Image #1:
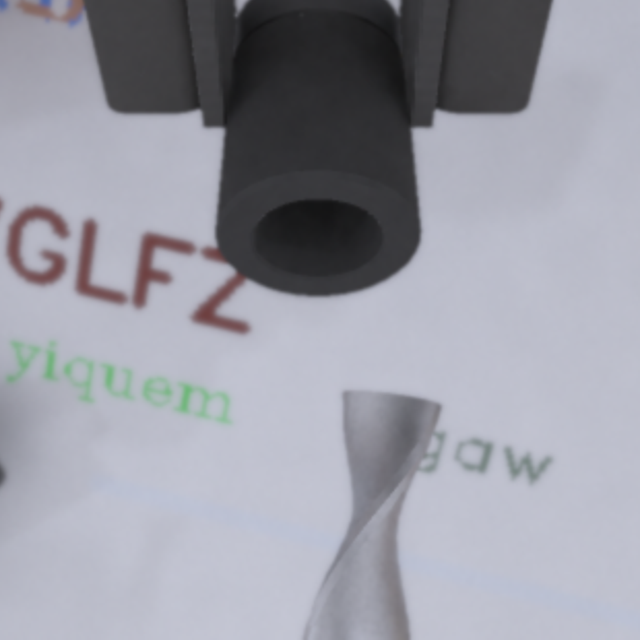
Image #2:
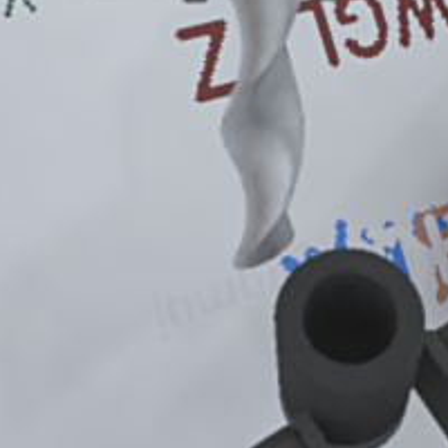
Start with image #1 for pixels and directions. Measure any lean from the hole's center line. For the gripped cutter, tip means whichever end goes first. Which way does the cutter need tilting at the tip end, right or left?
Left
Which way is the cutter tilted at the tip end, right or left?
Right
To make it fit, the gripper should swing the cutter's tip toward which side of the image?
Left
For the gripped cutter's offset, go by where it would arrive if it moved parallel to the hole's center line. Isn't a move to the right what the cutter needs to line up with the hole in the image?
No
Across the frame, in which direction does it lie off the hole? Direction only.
right
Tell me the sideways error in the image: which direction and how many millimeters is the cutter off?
Right, 5.2 mm
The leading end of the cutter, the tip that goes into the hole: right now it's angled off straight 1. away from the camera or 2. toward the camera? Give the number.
2
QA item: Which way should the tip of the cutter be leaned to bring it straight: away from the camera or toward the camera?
The tip should be leaned 14° away from the camera.
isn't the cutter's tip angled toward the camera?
yes
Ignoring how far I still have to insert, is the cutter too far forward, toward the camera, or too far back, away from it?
It's too far back.
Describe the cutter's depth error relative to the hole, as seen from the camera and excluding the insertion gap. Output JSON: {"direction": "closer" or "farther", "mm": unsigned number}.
{"direction": "farther", "mm": 7.7}
